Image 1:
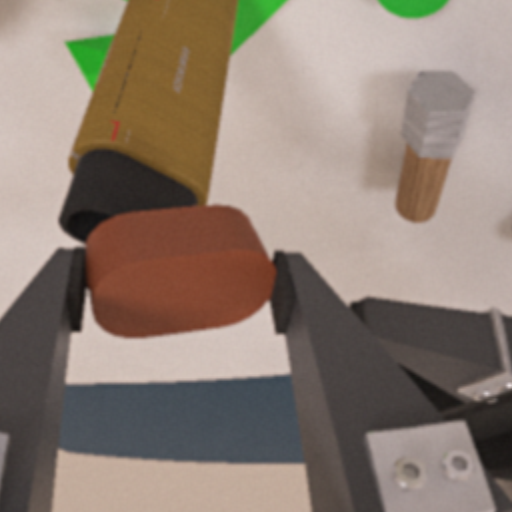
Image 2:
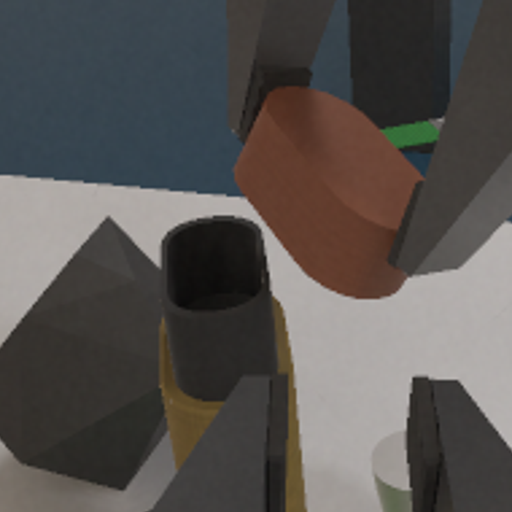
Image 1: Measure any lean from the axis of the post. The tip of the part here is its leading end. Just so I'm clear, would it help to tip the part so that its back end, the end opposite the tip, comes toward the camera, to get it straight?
No
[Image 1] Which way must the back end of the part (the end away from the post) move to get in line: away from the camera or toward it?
Away from the camera
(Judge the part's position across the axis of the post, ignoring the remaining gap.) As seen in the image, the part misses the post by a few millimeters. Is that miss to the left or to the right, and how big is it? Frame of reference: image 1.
To the right, 11.1 mm
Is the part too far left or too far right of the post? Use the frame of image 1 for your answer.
right
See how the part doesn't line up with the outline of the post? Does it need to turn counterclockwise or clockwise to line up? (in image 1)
clockwise
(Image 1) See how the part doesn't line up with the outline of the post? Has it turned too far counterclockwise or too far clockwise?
counterclockwise
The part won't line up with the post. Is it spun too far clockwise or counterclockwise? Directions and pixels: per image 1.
It's spun 29° too far counterclockwise.
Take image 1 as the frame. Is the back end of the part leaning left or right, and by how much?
Right, 18°
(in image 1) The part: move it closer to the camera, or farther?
Farther
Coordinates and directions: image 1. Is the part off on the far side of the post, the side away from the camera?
No
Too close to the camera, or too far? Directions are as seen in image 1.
Too close.
